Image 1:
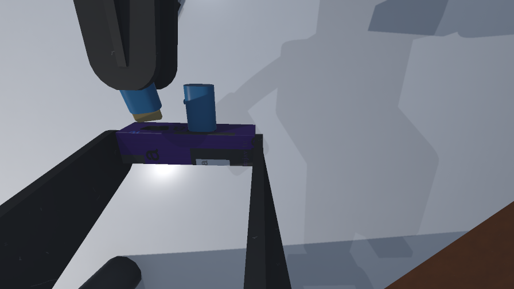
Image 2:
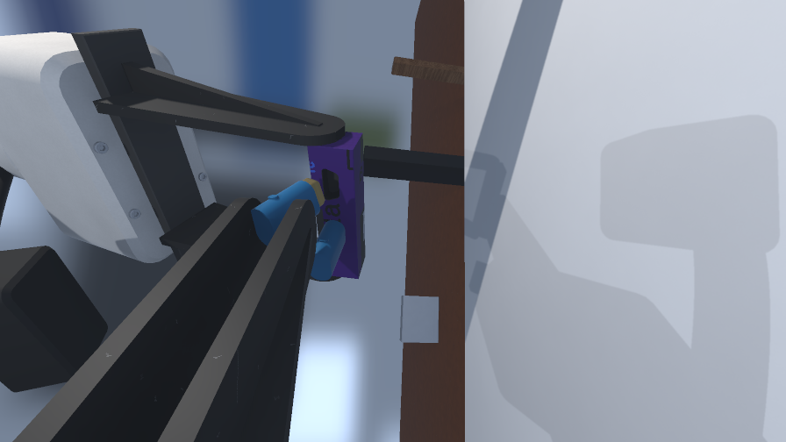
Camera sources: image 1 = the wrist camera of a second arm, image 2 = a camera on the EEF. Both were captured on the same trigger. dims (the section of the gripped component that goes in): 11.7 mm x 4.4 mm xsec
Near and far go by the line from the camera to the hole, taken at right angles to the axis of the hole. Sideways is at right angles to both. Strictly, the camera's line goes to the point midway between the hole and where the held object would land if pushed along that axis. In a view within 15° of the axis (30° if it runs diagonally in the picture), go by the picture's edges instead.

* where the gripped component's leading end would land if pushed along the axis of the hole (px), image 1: (152, 129)

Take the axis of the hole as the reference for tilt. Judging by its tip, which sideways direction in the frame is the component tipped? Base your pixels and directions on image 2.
Right
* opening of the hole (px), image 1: (156, 127)

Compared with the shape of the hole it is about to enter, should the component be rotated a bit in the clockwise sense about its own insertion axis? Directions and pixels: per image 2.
Yes

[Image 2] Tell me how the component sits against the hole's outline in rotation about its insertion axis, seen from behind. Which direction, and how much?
Counterclockwise, 15 degrees
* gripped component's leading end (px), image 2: (318, 191)
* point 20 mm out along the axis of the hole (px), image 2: (313, 215)
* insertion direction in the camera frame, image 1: [-0.02, 0.92, 0.39]
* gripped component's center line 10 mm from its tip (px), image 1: (142, 99)
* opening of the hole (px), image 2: (330, 185)
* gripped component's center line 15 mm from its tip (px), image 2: (289, 210)
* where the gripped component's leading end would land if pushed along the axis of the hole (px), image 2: (322, 183)
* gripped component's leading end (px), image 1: (150, 118)
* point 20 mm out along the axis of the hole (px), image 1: (148, 85)

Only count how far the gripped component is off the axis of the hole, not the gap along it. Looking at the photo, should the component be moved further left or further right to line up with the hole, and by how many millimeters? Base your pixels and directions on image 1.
Further right, 1.7 mm

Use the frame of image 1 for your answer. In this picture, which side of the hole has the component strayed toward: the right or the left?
It has strayed toward the left.
